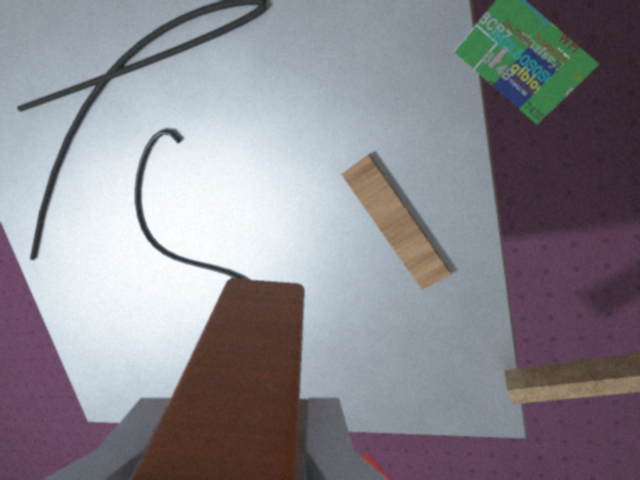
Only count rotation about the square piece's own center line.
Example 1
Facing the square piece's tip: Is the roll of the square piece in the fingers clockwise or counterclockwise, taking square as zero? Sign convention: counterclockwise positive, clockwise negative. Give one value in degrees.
5
